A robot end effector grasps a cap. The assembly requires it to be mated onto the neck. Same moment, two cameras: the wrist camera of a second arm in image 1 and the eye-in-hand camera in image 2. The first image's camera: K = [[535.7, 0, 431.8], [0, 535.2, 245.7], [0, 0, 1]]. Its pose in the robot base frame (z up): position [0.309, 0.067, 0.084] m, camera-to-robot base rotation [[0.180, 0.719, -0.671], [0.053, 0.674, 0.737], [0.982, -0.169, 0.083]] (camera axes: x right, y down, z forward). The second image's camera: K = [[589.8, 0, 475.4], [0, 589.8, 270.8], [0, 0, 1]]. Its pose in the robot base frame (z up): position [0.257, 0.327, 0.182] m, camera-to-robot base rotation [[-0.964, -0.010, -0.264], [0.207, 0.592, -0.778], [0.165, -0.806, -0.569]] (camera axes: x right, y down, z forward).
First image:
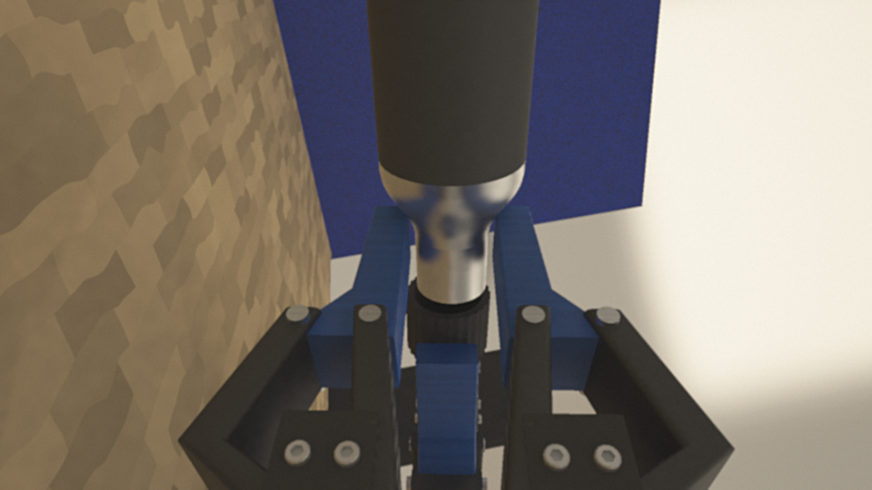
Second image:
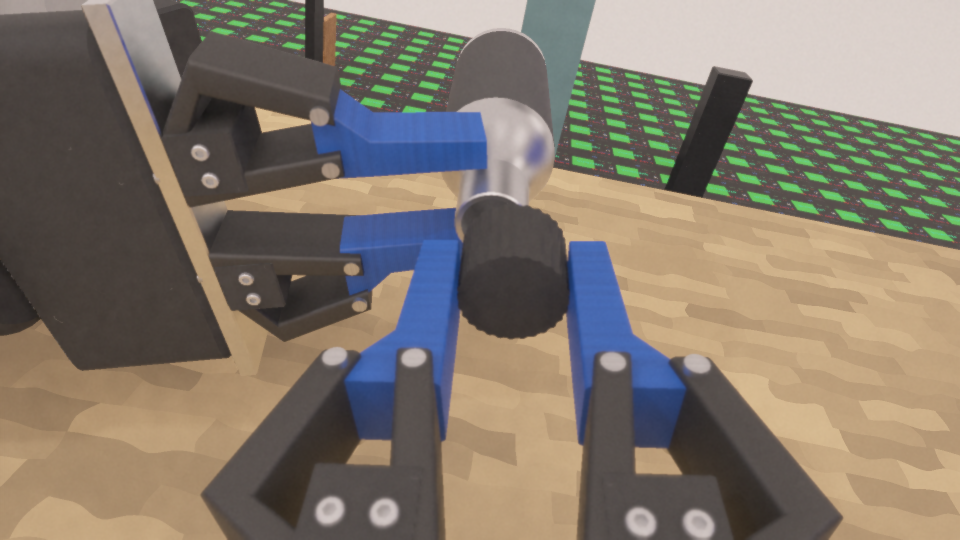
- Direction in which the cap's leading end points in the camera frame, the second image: [0.06, -0.65, 0.76]
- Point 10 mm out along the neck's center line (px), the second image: (490, 247)
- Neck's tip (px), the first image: (451, 283)
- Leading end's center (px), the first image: (448, 292)
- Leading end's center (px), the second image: (513, 246)
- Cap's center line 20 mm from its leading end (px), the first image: (447, 339)
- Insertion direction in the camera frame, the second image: [0.06, -0.63, 0.77]
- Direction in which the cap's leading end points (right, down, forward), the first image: [0.00, -0.85, -0.53]
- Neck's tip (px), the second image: (491, 225)
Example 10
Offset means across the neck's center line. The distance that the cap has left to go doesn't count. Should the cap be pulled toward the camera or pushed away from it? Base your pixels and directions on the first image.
pulled
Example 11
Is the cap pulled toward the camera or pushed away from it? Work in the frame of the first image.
pushed
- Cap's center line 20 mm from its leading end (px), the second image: (512, 298)
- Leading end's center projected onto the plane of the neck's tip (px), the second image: (514, 228)
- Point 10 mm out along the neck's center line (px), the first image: (451, 309)
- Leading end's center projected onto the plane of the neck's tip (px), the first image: (447, 271)
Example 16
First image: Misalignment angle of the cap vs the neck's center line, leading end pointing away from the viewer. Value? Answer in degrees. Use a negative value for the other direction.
0
